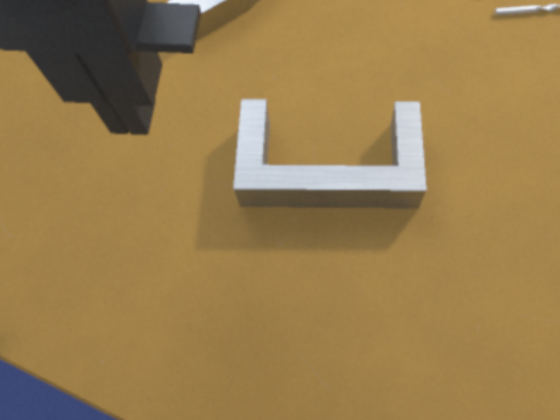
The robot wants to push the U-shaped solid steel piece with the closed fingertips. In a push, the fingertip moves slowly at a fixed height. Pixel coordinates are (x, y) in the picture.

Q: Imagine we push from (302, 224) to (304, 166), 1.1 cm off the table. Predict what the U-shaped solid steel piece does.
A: It slides, and turns clockwise by about 20° (seen from above).
